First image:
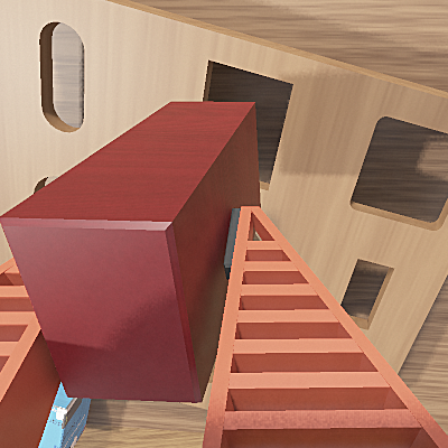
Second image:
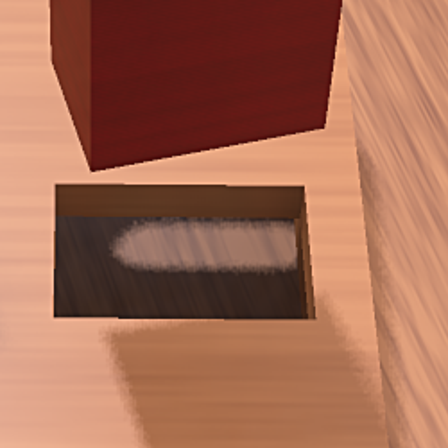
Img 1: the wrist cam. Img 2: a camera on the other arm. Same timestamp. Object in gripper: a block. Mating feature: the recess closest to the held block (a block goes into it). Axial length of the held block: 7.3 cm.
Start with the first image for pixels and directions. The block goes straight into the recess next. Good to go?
Not yet. Roll the block 14° clockwise, as seen from its tail end. Then guide it straight in.
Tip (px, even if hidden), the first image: (219, 160)
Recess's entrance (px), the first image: (240, 129)
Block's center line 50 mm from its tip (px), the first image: (161, 246)
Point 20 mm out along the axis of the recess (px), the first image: (226, 145)
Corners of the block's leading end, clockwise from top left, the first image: (175, 103), (252, 104), (258, 210), (190, 208)
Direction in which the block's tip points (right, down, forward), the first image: [0.05, -0.48, 0.88]
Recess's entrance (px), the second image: (182, 250)
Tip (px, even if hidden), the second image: (185, 98)
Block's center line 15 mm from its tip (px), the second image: (190, 14)
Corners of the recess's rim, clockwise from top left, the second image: (54, 183), (304, 185), (316, 320), (52, 317)
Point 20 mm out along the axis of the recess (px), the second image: (189, 152)
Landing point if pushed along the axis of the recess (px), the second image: (174, 253)
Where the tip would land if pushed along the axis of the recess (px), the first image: (241, 133)
